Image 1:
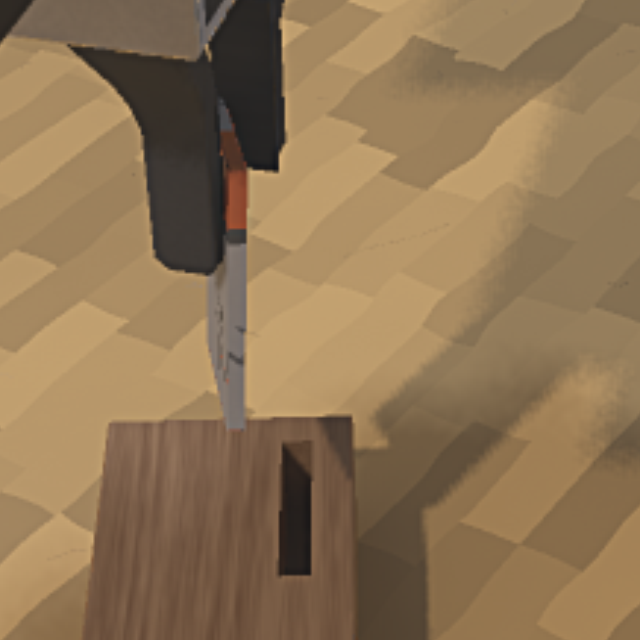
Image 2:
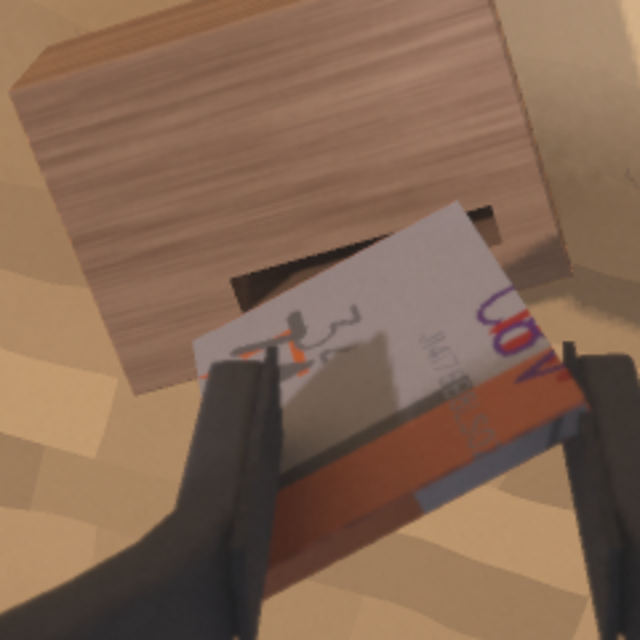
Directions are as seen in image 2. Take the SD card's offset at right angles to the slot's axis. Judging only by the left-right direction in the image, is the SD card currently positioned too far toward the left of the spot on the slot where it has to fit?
Yes
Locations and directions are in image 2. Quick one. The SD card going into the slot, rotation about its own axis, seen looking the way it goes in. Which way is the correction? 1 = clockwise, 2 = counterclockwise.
1
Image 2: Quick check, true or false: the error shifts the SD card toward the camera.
True
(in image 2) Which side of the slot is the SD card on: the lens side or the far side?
the lens side
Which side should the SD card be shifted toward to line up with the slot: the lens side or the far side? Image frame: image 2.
the far side
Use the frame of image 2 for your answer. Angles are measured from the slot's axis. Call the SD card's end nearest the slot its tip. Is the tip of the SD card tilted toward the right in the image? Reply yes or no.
no
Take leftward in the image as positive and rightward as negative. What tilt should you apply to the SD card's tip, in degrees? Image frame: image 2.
-12°
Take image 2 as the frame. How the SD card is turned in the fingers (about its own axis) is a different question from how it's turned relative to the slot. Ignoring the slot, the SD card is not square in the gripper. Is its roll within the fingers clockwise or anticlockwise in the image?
Anticlockwise
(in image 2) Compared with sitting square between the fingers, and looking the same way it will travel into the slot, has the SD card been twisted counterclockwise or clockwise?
counterclockwise
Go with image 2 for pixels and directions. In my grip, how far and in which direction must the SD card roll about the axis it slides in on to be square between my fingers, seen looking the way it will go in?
24° clockwise
